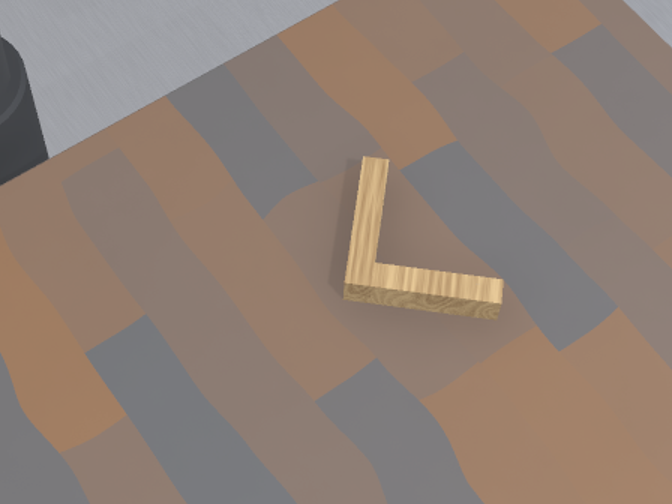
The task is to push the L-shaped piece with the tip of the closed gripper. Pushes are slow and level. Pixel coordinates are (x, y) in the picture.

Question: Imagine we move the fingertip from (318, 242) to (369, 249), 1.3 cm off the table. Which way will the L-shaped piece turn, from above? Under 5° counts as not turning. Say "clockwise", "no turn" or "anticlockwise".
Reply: no turn
